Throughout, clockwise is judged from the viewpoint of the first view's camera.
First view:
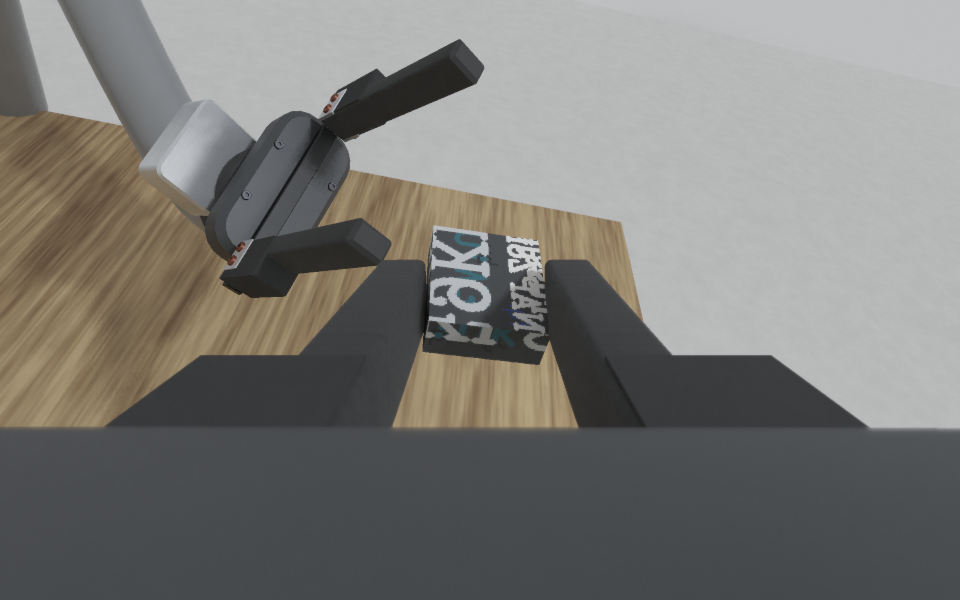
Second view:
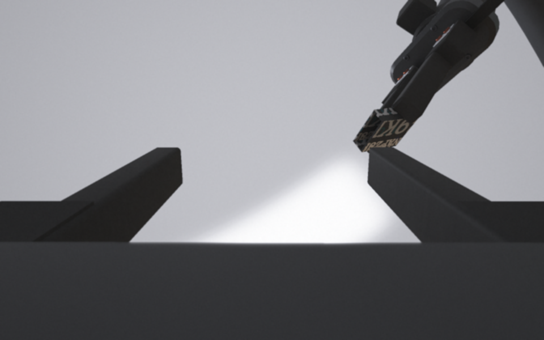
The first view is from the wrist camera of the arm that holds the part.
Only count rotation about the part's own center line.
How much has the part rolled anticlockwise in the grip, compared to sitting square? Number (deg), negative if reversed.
-12
